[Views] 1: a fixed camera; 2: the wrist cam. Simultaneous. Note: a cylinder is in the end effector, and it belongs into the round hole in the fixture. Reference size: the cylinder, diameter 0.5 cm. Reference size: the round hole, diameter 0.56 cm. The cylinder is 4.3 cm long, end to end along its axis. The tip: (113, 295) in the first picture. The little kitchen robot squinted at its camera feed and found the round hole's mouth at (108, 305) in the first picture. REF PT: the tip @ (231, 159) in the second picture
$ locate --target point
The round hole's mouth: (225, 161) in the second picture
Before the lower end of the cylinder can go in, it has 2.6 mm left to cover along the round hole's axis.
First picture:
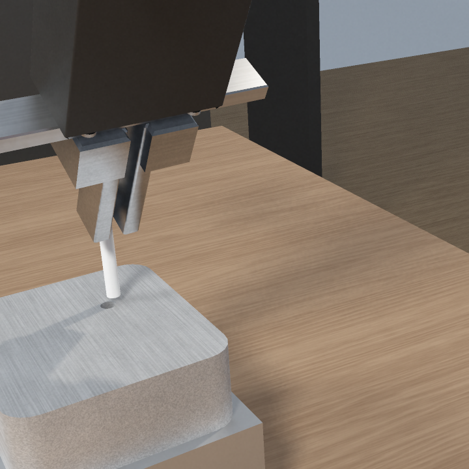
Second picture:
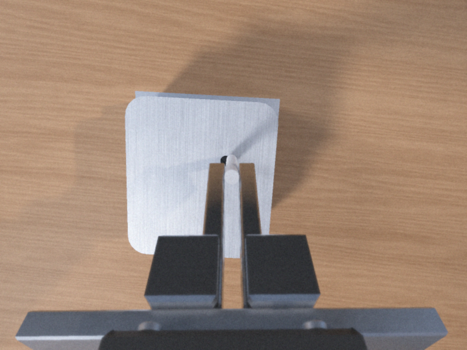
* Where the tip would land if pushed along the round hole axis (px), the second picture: (231, 158)
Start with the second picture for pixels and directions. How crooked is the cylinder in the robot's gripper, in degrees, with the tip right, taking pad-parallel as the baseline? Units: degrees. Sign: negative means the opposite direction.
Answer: 0
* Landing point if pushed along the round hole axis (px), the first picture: (114, 301)
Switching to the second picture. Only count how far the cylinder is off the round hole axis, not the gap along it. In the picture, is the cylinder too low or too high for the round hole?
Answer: It's too high in the picture.
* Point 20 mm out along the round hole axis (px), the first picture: (101, 255)
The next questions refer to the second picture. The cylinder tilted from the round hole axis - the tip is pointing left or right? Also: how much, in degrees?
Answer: 0°
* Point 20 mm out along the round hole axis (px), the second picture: (224, 167)
